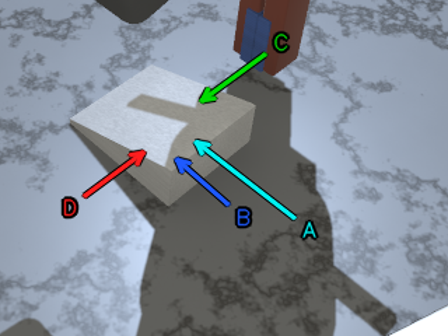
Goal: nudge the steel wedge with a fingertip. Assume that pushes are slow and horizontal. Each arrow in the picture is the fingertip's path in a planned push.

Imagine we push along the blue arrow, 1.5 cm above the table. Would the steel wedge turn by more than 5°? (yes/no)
yes
